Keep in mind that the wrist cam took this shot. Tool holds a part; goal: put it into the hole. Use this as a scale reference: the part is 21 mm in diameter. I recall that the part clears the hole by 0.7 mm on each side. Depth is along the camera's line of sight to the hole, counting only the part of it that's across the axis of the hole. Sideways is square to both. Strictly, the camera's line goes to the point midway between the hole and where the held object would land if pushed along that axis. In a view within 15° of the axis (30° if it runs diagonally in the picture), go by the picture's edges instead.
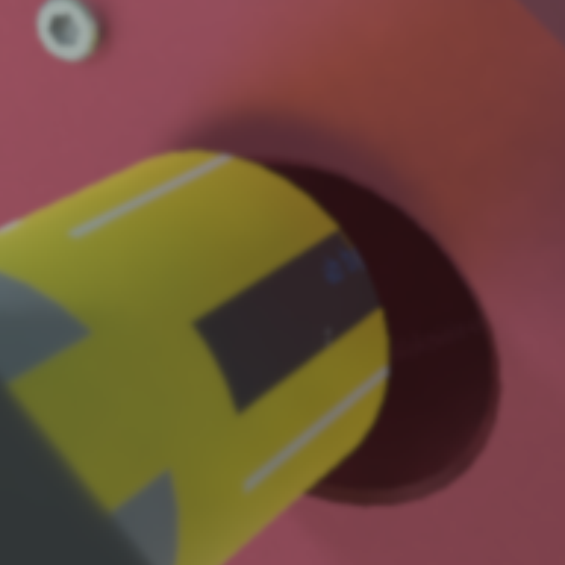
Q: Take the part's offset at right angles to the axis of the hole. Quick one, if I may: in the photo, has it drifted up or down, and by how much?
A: Up, 4 mm
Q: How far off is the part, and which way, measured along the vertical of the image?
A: 4 mm toward the top
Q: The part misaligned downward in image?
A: No
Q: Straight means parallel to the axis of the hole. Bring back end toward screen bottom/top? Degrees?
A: Toward screen bottom, 4.5°
